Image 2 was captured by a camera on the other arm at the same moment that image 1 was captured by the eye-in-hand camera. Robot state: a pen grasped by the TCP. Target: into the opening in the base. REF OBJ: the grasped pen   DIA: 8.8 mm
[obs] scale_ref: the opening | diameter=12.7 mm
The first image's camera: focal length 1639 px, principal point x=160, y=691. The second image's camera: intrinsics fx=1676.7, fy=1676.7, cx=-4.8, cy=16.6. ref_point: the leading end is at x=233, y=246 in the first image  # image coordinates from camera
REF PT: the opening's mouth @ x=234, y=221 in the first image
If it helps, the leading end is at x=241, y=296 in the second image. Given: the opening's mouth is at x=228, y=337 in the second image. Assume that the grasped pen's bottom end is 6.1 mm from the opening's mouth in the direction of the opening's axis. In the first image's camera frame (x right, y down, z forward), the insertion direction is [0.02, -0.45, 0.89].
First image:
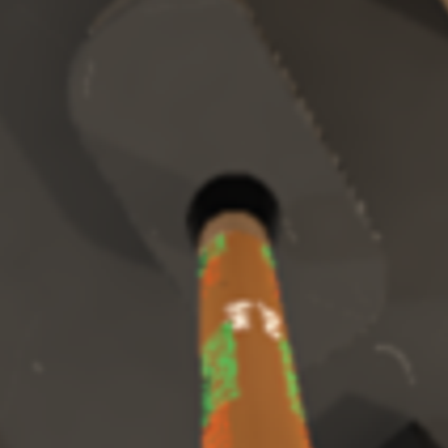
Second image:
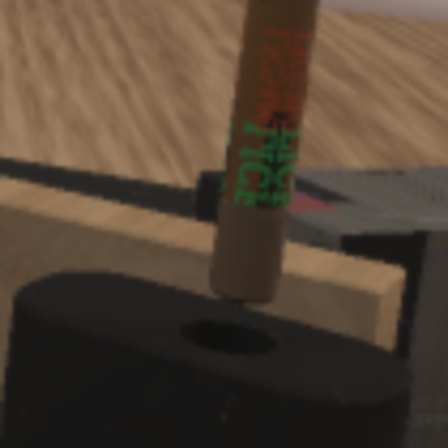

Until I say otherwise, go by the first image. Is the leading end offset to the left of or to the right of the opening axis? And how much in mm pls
0.2 mm left
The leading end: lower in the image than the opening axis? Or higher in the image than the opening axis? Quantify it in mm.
2.0 mm lower
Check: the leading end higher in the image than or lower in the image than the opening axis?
Lower
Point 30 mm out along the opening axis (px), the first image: x=240, y=271
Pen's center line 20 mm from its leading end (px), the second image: x=263, y=142
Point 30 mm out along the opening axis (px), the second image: x=260, y=108
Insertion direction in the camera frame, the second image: [-0.11, 0.98, 0.14]
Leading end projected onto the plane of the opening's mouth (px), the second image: x=235, y=342
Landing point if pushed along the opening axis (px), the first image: x=232, y=236
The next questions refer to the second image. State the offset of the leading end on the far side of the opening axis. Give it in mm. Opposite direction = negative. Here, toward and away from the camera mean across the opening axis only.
-1.7
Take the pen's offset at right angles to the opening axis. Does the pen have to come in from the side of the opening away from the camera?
No
